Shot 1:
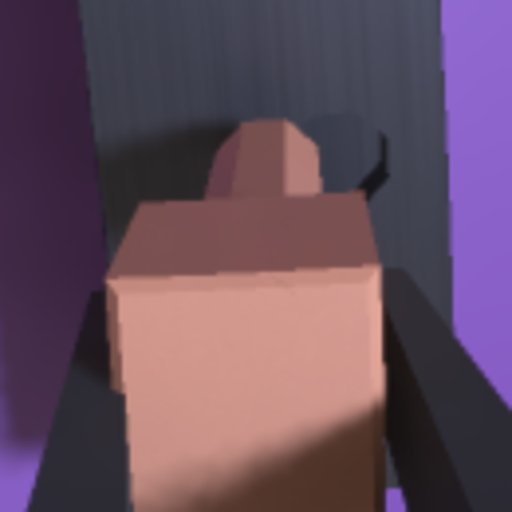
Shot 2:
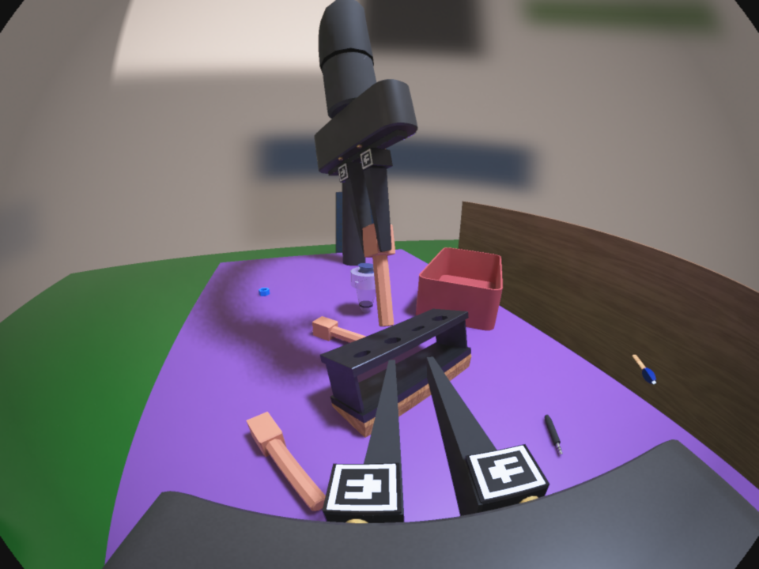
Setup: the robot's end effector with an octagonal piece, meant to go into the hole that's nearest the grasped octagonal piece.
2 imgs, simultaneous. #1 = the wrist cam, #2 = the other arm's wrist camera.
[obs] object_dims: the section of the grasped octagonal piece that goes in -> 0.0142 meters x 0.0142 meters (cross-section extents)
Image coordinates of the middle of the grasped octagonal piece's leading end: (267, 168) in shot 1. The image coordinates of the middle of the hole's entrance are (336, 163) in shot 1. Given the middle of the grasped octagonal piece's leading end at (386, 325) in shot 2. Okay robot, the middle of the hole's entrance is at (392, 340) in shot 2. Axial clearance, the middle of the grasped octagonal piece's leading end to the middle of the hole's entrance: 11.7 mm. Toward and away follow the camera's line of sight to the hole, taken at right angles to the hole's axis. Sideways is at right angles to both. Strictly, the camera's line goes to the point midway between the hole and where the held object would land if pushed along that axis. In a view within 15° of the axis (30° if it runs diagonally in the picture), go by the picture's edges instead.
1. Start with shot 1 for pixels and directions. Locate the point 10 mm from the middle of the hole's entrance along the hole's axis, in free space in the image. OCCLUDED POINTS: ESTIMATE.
(345, 187)
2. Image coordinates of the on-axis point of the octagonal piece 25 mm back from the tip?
(264, 206)
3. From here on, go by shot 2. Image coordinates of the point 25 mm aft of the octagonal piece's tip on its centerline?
(384, 300)
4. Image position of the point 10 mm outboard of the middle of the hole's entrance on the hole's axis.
(390, 330)
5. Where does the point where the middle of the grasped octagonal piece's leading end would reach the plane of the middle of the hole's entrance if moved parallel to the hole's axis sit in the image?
(388, 337)
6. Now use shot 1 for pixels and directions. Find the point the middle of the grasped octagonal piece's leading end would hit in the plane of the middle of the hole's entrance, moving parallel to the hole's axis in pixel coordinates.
(260, 141)
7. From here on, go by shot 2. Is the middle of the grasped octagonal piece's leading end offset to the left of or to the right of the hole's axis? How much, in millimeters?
3.4 mm left
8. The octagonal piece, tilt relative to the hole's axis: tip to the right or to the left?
Left
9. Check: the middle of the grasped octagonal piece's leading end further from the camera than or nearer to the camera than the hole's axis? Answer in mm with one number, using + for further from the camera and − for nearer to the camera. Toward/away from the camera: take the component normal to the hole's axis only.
11.6
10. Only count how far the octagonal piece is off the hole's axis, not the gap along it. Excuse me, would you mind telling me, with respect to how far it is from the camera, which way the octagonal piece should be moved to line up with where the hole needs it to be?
Nearer the camera
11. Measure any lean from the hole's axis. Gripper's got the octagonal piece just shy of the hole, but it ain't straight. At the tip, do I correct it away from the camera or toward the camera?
Away
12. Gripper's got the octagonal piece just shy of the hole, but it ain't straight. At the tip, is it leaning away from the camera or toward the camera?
Toward
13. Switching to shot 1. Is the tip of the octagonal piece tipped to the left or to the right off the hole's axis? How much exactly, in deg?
3° right
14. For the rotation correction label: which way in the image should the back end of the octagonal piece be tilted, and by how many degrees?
Right, 3°
